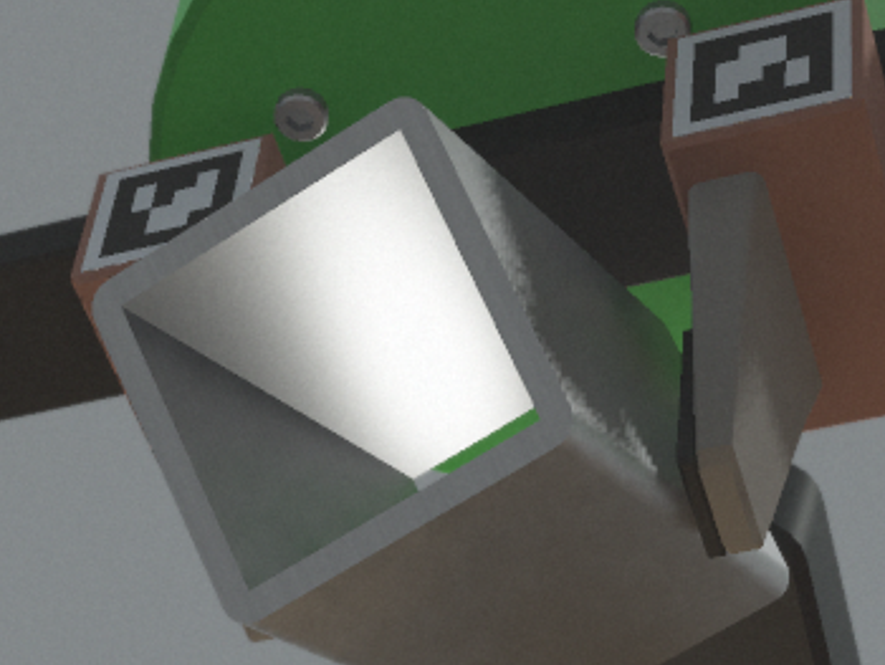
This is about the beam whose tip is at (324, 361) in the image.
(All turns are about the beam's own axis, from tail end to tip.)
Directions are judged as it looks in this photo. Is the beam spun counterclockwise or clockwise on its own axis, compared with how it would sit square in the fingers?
Counterclockwise
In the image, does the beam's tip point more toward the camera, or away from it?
Toward
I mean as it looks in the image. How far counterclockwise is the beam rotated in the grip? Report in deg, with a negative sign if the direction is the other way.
+18
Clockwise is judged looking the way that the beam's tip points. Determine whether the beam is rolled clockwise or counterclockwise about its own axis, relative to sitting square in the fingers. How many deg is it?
18° clockwise
